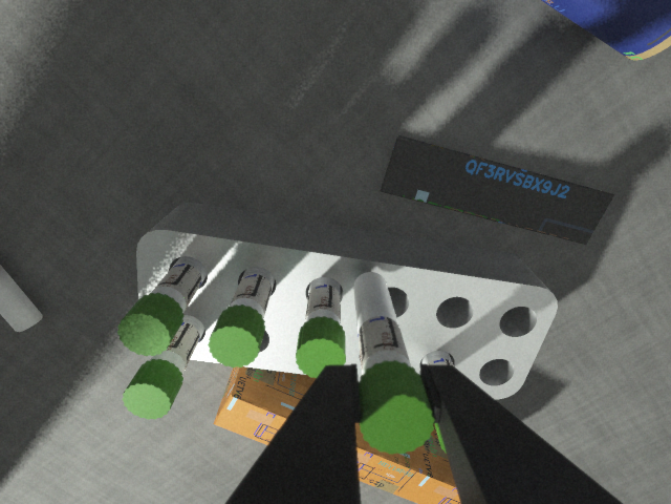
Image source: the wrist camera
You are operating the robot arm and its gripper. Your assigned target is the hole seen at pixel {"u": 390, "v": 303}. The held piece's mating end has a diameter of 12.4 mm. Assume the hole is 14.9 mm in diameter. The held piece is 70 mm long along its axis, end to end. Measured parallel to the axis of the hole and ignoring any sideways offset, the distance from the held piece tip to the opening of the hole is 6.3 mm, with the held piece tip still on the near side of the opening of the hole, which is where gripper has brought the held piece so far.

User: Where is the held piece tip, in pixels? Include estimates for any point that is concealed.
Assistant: x=369, y=286
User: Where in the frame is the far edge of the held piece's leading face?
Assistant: x=372, y=299
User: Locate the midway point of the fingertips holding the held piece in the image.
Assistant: x=388, y=371
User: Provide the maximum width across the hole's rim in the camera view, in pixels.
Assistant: 38
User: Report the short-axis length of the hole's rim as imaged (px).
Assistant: 32
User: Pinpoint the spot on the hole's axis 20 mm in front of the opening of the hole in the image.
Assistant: x=397, y=333
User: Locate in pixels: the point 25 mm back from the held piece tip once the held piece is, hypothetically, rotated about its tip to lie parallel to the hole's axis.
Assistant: x=375, y=325
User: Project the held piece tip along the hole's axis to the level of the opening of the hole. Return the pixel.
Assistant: x=368, y=278
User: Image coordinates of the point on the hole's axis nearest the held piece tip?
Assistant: x=392, y=312
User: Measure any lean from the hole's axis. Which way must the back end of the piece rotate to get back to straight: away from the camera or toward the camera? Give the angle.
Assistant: Away from the camera, 5.2°
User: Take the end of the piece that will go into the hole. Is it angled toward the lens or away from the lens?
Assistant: Away from the lens
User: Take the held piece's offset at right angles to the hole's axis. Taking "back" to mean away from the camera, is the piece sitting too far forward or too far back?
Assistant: too far forward
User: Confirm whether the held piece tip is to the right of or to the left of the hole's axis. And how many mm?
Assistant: 6 mm left
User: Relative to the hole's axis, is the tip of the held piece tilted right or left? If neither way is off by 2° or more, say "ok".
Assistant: ok
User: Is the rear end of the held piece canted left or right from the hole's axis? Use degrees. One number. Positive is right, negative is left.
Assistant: 1.4
